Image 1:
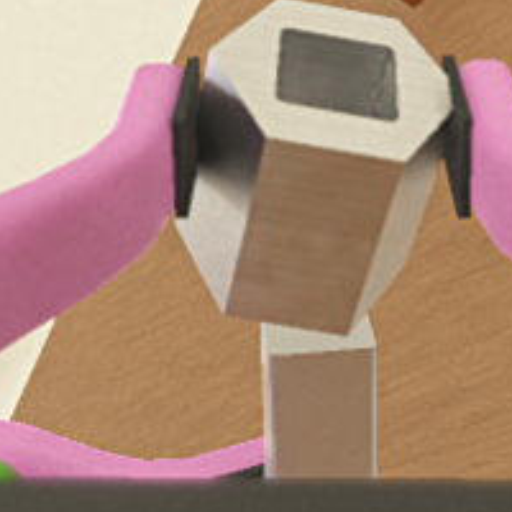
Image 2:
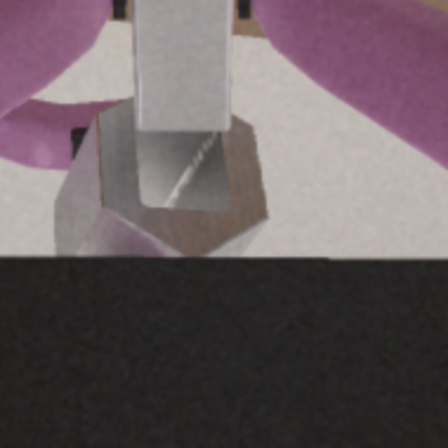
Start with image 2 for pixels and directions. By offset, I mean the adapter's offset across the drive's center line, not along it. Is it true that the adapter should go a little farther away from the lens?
Yes
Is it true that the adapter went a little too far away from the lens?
No
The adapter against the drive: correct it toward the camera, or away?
away
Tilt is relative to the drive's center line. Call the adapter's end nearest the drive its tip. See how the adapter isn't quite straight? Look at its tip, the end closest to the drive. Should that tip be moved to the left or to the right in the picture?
Left
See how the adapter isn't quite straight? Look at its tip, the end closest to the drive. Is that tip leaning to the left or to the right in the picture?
Right
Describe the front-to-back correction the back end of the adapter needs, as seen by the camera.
Leaning toward the camera
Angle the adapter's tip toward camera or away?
away
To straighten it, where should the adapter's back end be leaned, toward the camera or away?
It should be leaned toward the camera.
